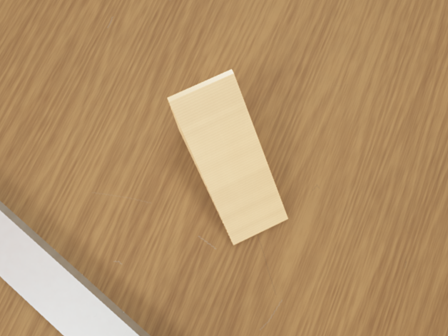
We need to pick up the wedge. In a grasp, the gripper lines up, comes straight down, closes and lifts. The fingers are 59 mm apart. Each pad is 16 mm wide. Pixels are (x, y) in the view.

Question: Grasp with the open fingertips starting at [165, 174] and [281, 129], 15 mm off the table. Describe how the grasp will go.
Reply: It's held firmly, and lifts cleanly.
